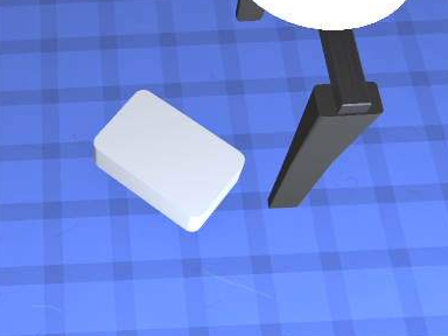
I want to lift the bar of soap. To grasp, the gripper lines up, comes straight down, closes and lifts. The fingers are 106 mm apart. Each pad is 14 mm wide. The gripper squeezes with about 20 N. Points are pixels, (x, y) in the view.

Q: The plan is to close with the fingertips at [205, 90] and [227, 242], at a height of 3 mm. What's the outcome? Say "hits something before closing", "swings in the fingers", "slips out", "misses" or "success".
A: slips out
